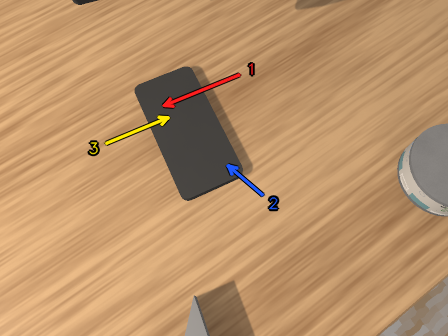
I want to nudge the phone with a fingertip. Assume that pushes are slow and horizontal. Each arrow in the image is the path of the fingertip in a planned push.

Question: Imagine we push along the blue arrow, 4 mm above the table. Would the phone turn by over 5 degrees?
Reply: No
